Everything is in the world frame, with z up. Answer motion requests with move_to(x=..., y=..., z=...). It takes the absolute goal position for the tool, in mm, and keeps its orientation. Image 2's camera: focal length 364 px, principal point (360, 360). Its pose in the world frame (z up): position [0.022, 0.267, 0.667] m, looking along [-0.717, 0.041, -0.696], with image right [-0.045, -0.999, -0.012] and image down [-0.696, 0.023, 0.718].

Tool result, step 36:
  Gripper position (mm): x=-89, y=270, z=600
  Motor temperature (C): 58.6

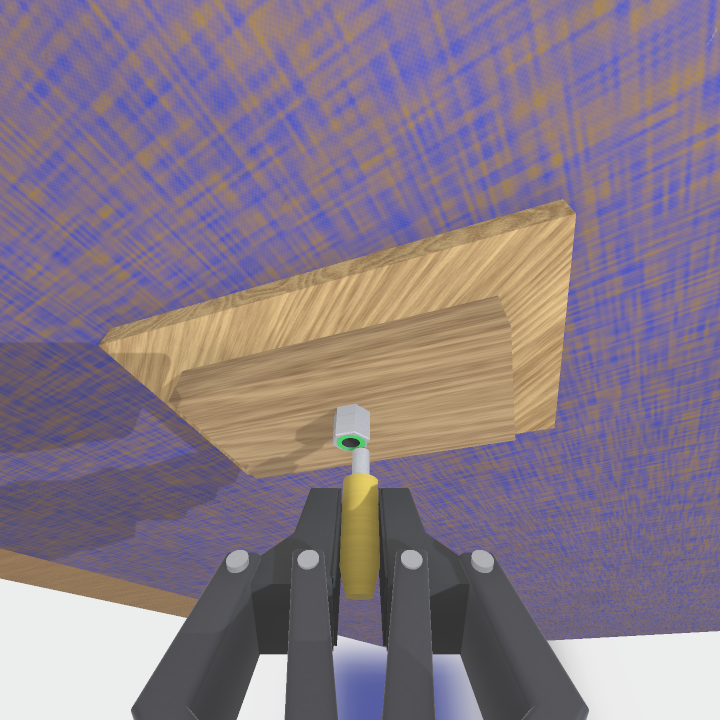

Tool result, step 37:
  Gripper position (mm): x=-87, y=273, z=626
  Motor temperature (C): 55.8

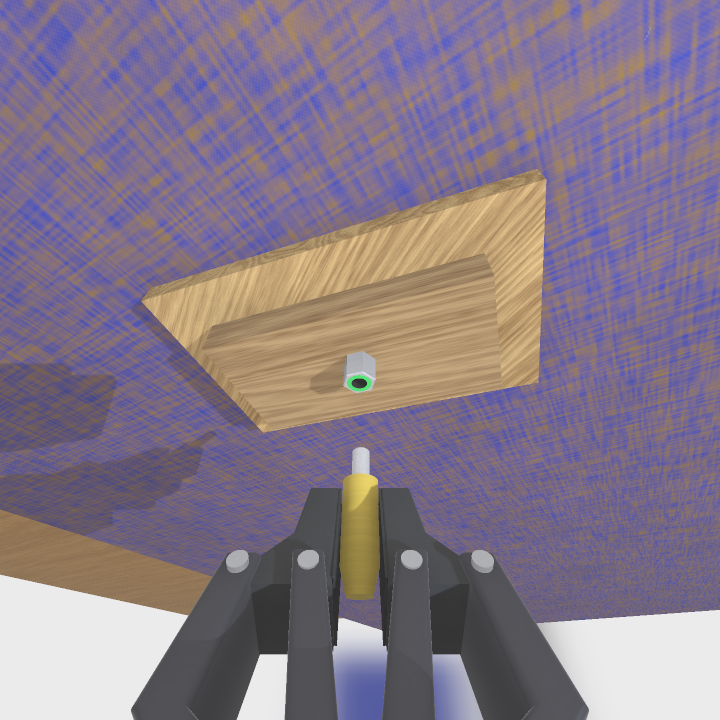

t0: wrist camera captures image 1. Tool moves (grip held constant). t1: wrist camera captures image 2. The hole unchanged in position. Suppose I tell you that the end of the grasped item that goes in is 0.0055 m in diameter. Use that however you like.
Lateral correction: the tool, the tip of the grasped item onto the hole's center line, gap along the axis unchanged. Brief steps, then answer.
Now at x=-87, y=273, z=626
Move by x=3, y=1, z=0
x: -87 + 3 = -84
y: 273 + 1 = 274
z: 626 + 0 = 626
Answer: move_to(x=-84, y=274, z=626)
